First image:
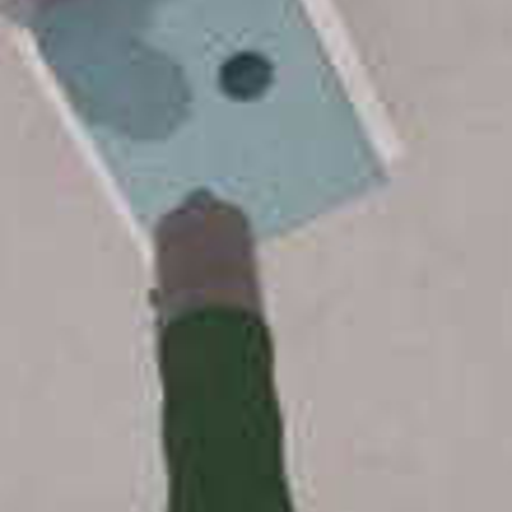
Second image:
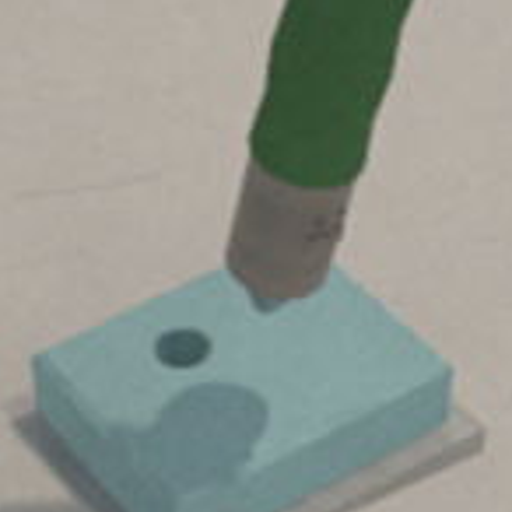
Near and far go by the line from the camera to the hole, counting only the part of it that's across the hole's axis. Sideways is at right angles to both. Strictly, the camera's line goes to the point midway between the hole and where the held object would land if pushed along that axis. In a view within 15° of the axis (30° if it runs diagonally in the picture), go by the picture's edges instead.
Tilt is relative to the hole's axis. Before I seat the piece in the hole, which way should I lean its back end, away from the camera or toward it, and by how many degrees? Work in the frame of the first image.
Toward the camera, by 7.5 degrees.

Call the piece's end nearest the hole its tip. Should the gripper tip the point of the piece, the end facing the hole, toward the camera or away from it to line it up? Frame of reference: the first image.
Away from it

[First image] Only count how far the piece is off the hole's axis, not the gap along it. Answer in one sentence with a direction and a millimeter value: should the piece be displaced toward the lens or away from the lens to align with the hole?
It should be displaced 5 mm toward the lens.

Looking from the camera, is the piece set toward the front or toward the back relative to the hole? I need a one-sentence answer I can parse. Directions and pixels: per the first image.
It is set toward the back.

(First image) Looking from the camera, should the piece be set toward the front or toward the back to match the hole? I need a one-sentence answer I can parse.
It should be set toward the front.

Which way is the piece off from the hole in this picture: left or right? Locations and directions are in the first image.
left

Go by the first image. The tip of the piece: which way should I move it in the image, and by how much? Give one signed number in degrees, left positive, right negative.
7.4°

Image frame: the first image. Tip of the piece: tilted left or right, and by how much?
Right by 7.4°
